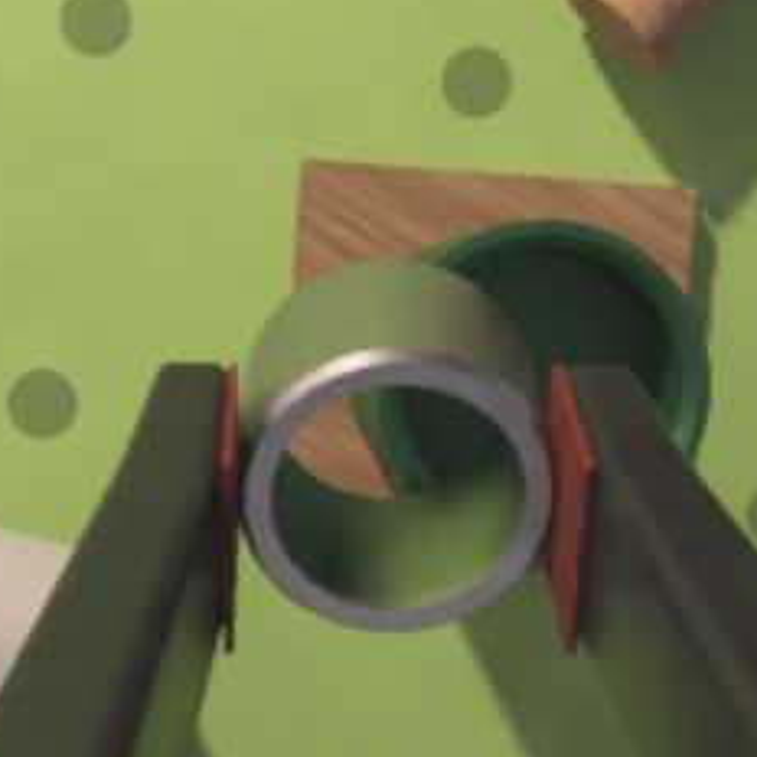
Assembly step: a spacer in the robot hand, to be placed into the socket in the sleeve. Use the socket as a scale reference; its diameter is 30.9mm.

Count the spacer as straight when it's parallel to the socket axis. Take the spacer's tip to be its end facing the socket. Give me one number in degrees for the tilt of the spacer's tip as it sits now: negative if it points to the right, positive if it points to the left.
-2.0°
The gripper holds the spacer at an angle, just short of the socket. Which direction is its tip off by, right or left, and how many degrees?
Right, 2.0 degrees
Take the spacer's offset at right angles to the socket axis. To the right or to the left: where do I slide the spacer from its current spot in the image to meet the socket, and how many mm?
To the right, 17.9 mm
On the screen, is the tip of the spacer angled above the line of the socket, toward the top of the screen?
Yes
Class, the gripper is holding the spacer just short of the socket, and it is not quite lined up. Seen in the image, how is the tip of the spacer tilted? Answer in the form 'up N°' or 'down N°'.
up 22.1°
